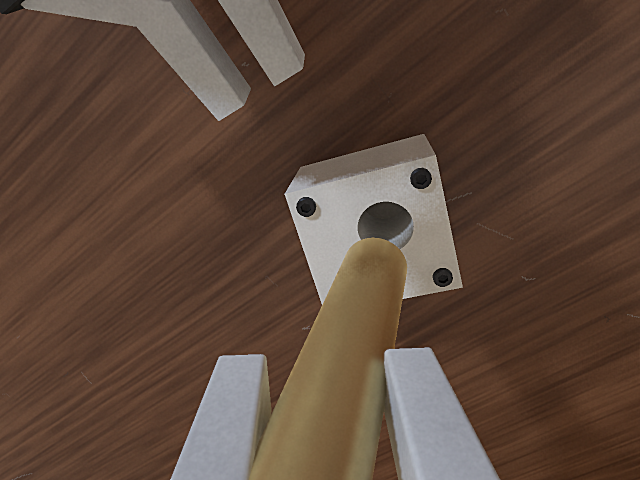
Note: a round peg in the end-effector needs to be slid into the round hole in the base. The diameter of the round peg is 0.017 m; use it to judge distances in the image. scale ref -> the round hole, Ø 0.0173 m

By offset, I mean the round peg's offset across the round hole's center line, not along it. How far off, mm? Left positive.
3 mm

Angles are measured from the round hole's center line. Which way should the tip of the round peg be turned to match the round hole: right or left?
Left

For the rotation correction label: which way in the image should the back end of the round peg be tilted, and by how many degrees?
Right, 8°

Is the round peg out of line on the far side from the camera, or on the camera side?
On the far side from the camera, 2 mm.
